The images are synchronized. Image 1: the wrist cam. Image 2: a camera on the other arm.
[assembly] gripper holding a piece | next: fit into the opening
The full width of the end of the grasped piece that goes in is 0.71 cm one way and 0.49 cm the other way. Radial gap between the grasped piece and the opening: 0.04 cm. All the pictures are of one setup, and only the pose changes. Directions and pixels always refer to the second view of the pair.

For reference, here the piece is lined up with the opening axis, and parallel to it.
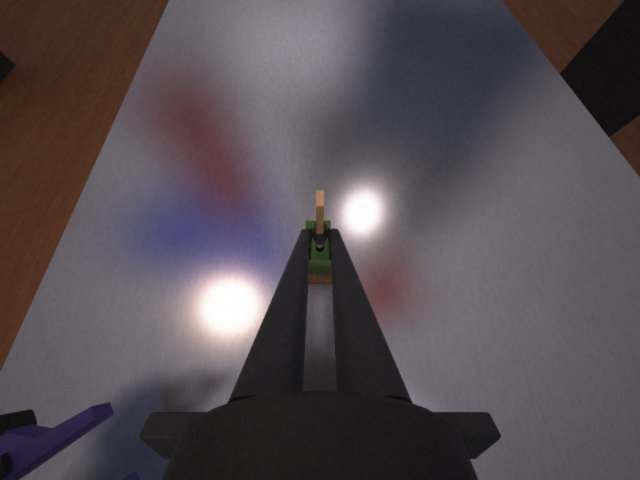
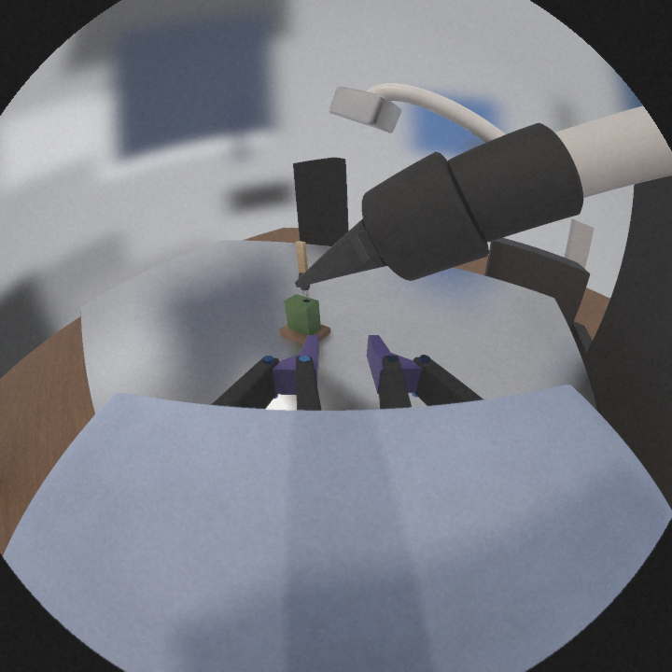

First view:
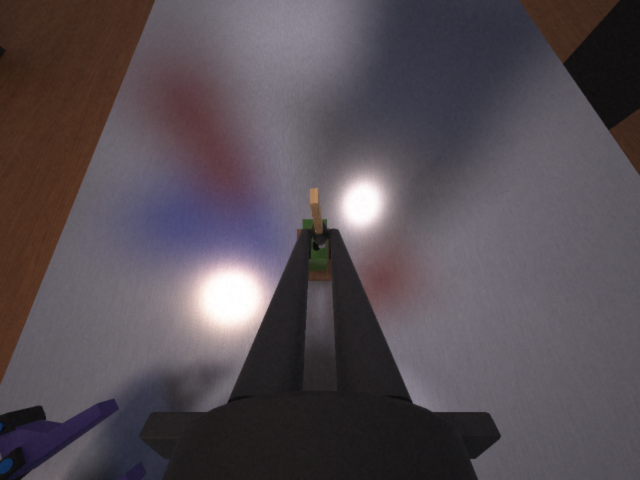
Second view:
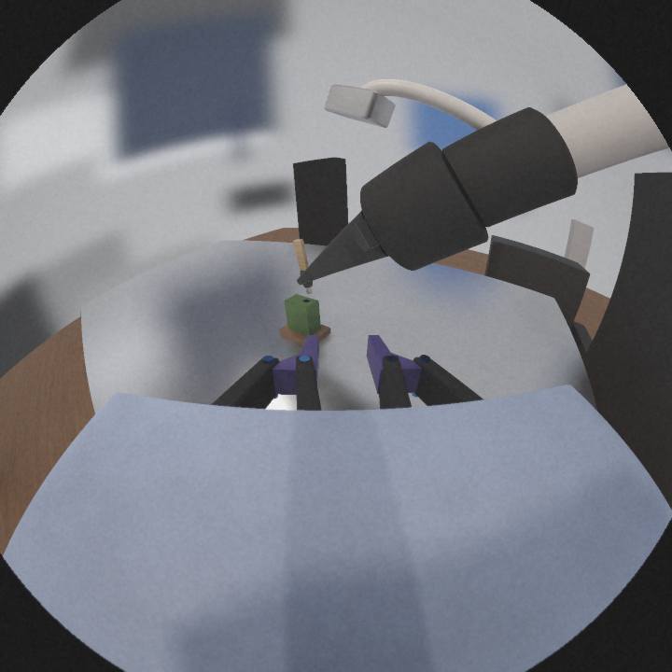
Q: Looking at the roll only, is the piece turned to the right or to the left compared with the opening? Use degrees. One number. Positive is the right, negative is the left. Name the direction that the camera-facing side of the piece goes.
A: 0
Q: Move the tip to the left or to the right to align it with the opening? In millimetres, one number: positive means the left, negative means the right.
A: +4.3
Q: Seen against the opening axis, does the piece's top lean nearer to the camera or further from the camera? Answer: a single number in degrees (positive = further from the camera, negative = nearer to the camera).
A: 0
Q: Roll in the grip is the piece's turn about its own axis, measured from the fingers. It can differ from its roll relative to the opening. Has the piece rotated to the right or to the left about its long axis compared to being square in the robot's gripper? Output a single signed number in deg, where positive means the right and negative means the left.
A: 0
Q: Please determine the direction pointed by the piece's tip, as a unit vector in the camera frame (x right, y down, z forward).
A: [0.16, 0.81, 0.57]
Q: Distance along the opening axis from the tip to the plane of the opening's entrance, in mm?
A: 8.3 mm

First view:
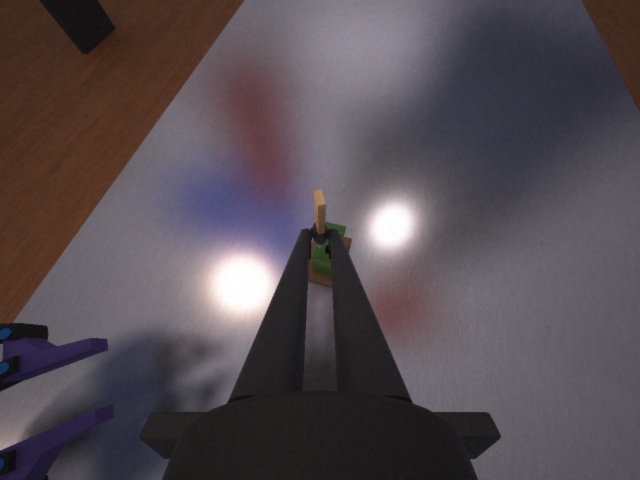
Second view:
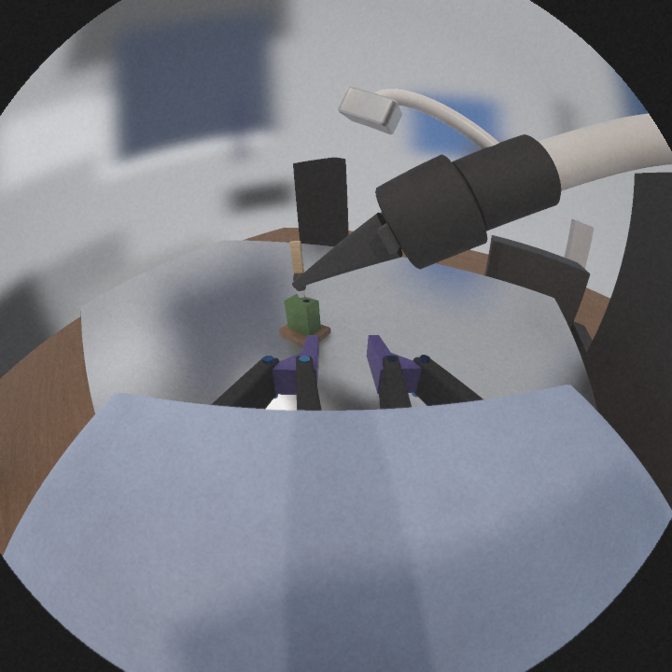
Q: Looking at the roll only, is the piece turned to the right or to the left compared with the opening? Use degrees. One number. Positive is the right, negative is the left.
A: +29
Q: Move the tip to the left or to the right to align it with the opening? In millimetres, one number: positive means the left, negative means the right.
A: -4.4
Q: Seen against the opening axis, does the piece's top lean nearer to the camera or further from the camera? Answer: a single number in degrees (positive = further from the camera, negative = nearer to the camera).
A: 0
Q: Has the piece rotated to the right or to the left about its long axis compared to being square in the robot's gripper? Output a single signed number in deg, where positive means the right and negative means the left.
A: +14
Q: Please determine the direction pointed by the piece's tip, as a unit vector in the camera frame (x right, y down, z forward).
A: [0.07, 0.82, 0.56]
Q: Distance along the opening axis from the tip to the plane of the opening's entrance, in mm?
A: 8.4 mm

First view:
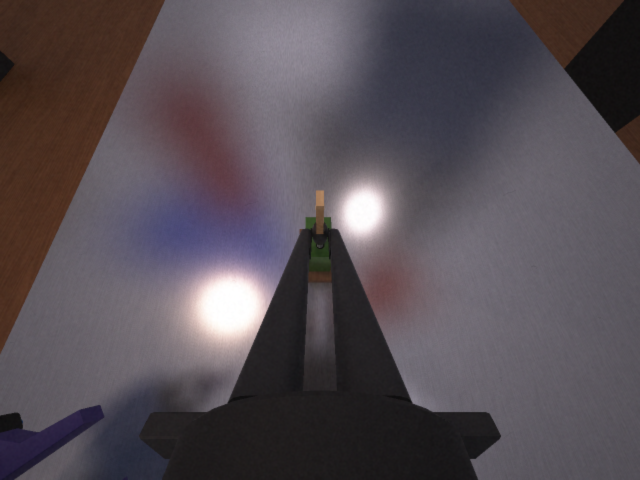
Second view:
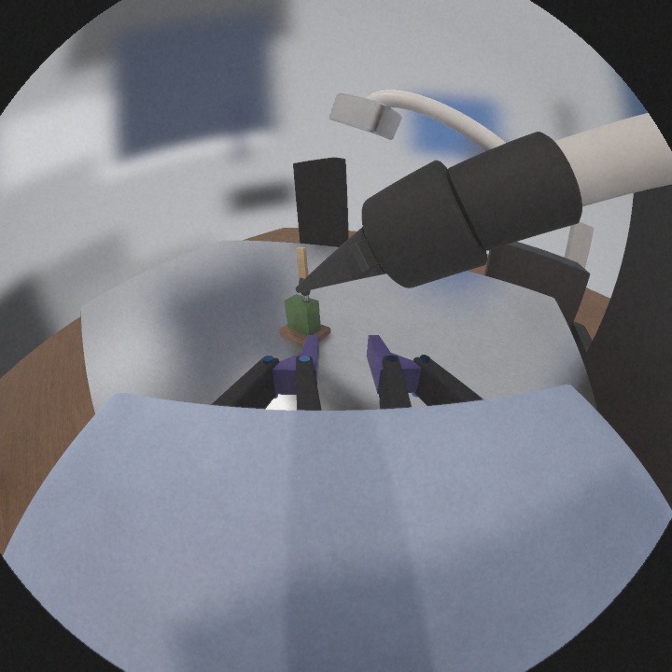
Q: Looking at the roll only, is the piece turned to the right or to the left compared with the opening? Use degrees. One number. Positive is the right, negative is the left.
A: 0
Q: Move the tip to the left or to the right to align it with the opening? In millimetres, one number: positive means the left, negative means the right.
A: -0.2
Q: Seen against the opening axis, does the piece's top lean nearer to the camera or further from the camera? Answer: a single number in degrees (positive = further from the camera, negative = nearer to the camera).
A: 0
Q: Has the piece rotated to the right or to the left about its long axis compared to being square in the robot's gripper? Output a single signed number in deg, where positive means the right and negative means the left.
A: 0
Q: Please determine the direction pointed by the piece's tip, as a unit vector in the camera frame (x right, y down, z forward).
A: [0.06, 0.82, 0.56]
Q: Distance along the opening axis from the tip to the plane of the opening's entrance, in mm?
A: 0.2 mm

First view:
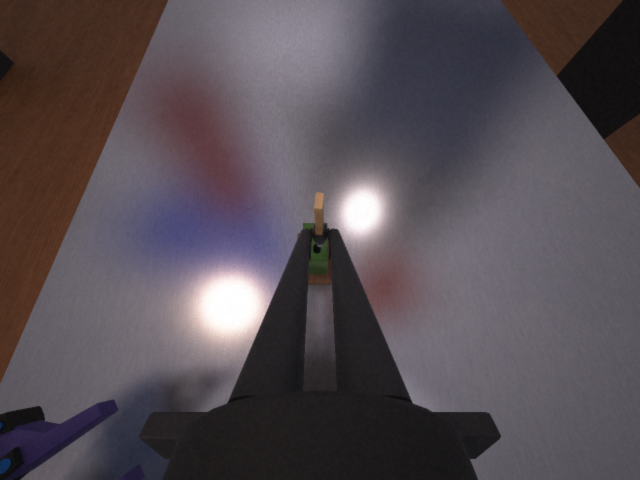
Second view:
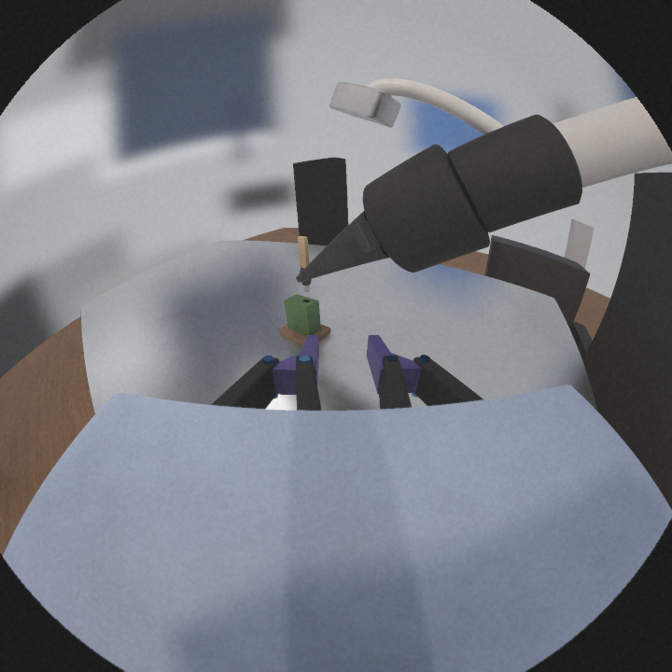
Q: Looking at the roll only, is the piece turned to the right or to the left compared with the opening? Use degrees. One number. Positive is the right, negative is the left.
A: -6
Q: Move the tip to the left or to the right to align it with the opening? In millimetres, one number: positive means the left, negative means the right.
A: +1.7
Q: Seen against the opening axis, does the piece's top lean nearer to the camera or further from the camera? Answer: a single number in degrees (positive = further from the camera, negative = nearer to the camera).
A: -2
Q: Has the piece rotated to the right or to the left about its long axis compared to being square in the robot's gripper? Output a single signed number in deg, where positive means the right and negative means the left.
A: -6
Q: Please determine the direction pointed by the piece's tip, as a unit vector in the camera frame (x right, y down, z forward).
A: [0.04, 0.81, 0.58]
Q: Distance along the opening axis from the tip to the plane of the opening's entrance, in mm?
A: 10.8 mm

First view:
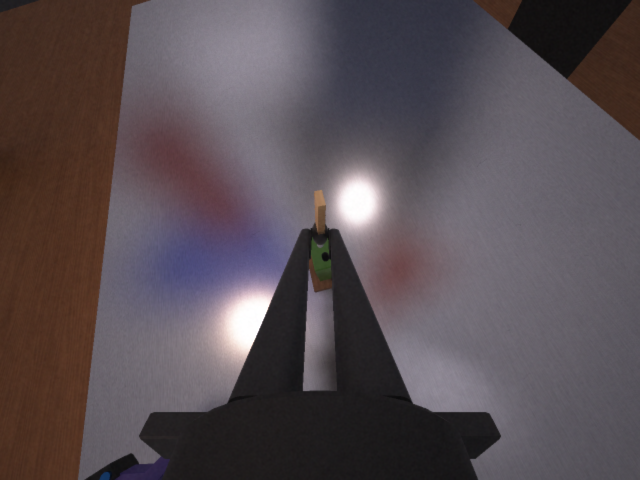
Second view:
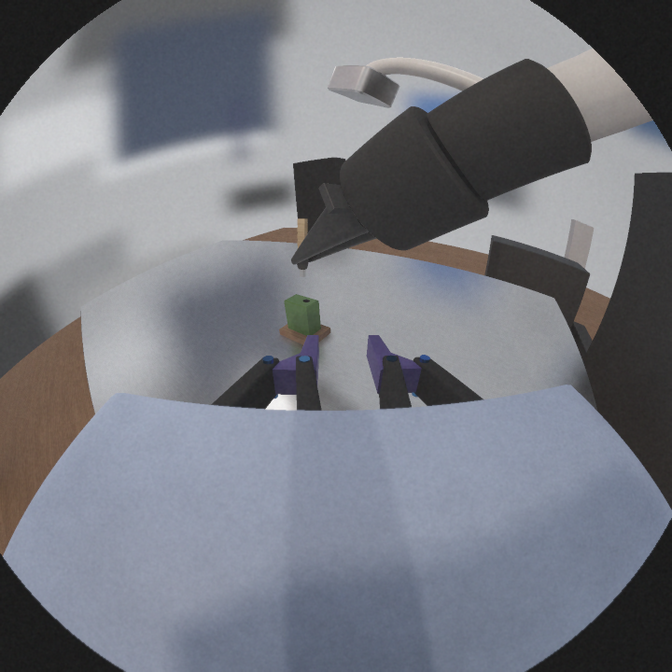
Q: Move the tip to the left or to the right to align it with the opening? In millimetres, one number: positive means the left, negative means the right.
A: -1.3
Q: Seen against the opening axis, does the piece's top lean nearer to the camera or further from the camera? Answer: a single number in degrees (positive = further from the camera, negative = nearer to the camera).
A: +5
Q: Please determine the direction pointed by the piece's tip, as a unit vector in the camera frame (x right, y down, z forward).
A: [-0.02, 0.88, 0.48]
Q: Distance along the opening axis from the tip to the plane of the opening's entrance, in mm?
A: 28.8 mm
